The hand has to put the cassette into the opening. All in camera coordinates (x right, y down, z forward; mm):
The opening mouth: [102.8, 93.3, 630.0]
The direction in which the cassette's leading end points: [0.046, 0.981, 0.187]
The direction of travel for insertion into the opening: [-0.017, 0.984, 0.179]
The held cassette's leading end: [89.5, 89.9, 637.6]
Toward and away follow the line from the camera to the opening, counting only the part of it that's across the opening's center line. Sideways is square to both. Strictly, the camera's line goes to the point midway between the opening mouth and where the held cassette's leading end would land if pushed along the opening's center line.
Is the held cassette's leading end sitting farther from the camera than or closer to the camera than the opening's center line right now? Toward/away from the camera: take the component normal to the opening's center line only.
farther
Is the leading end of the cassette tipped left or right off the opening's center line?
right
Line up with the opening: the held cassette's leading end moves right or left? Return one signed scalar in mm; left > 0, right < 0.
-14.4
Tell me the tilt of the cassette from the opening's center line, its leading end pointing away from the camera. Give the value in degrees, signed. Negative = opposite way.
1.1
